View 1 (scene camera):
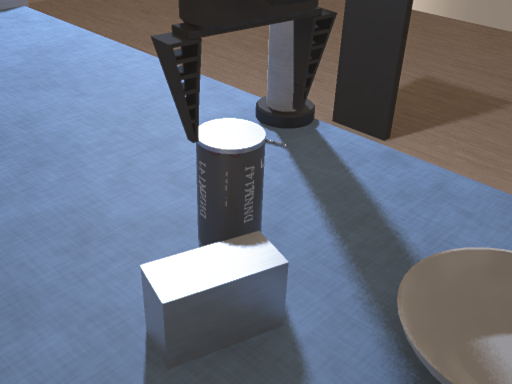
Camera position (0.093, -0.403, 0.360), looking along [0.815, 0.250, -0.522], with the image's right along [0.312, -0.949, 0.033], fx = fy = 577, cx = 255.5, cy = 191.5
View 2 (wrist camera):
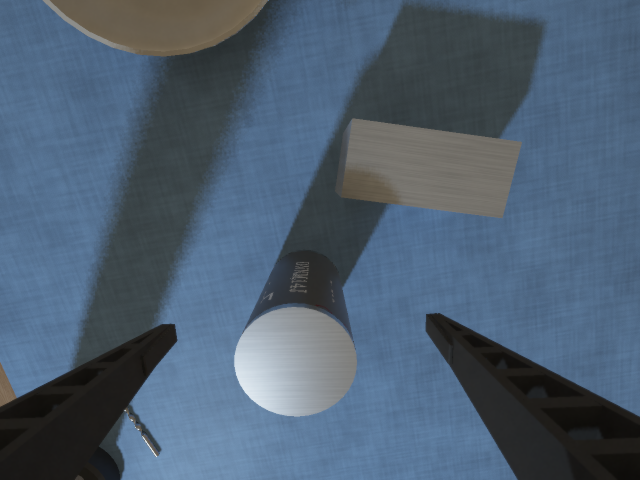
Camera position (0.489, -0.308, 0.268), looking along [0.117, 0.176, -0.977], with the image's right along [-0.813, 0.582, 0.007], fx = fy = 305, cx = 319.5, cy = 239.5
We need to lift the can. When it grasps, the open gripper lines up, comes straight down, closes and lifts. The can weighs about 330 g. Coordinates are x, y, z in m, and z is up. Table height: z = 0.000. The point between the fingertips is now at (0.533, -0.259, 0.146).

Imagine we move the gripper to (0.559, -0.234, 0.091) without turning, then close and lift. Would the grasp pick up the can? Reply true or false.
true

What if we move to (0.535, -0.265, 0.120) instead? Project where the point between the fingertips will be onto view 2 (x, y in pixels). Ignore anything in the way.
(293, 295)

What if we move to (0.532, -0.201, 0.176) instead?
(391, 477)

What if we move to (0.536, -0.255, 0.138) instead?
(302, 328)

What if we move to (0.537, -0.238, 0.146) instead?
(322, 366)
